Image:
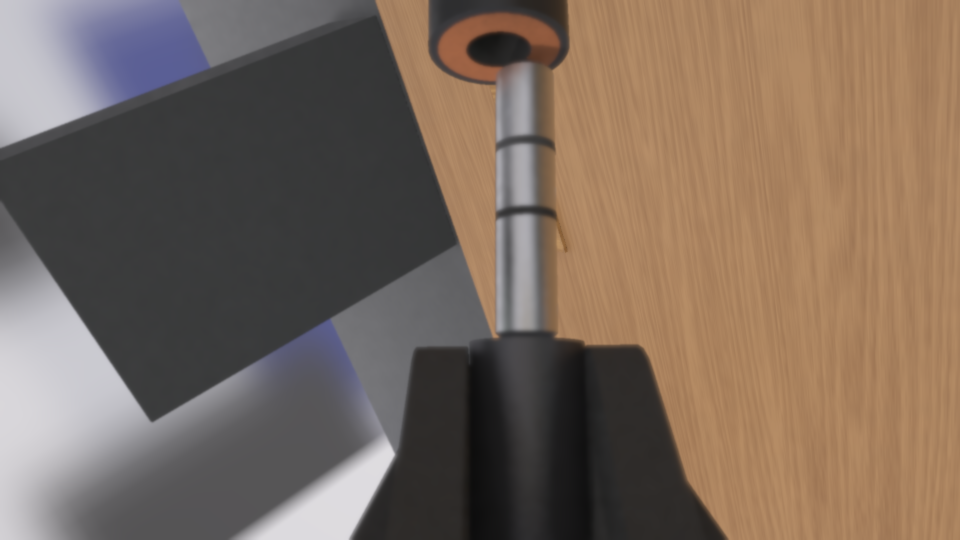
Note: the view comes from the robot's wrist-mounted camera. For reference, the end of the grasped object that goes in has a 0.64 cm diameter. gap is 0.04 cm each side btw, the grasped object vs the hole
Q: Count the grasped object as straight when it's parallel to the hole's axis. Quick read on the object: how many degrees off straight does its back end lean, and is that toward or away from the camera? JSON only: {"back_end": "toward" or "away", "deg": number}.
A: {"back_end": "away", "deg": 3}
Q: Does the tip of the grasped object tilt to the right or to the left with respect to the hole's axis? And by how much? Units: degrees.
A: Right, 1 deg
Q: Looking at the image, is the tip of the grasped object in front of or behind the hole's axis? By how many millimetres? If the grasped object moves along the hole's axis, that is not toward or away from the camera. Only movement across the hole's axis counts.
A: Behind, 2.1 mm
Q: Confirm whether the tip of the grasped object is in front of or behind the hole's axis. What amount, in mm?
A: Behind, 2.1 mm
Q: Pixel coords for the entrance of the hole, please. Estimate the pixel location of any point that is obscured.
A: (498, 49)
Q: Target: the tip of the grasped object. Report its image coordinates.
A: (524, 68)
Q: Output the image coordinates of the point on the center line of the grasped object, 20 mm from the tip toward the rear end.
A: (526, 246)
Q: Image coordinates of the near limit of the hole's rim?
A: (497, 30)
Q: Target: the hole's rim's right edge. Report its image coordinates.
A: (531, 48)
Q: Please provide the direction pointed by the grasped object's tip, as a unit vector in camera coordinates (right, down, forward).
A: [0.01, -0.98, 0.20]
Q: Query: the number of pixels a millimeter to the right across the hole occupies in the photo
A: 9.3
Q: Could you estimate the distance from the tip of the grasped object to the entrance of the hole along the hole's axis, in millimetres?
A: 1.2 mm
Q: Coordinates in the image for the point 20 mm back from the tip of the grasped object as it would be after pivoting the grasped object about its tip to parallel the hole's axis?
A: (529, 243)
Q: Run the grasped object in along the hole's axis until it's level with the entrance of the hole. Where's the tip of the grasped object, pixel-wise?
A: (524, 59)
